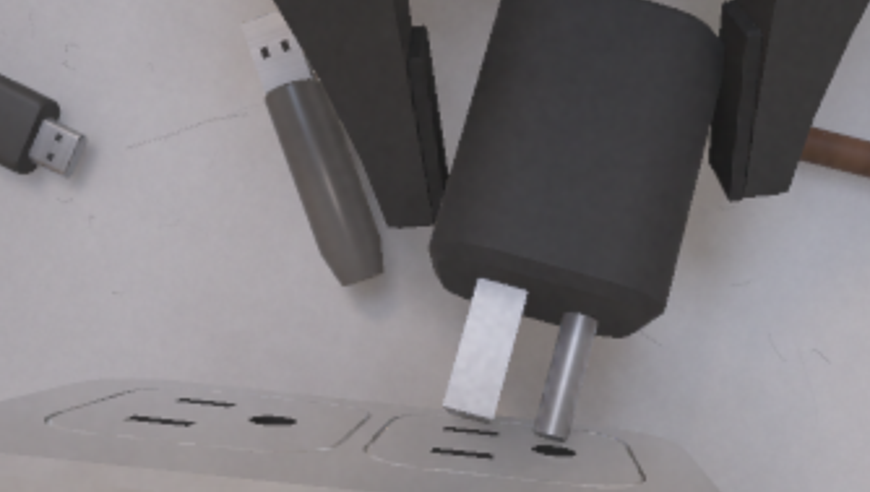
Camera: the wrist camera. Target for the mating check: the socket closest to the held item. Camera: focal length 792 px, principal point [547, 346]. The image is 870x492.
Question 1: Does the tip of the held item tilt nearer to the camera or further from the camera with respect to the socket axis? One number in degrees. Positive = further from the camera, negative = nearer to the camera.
-13
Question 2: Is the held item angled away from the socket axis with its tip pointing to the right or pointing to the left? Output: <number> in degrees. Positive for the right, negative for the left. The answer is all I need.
-9
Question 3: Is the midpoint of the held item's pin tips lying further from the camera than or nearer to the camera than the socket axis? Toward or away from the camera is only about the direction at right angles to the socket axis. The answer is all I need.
Further
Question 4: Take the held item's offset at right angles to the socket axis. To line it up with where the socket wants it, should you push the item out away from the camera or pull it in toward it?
Pull in
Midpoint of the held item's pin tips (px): [505, 427]
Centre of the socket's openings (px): [507, 445]
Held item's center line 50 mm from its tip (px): [599, 78]
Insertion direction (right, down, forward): [-0.11, 0.99, 0.09]
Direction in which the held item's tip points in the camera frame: [-0.25, 0.96, -0.14]
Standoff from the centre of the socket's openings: 1.6 mm
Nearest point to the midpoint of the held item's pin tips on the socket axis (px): [509, 433]
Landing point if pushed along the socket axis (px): [504, 439]
